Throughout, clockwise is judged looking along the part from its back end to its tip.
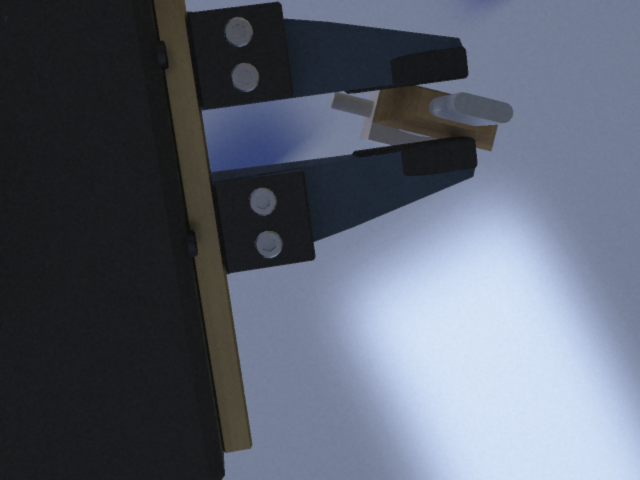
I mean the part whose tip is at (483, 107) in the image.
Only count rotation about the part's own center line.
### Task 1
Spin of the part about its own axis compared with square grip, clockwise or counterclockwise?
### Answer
Counterclockwise
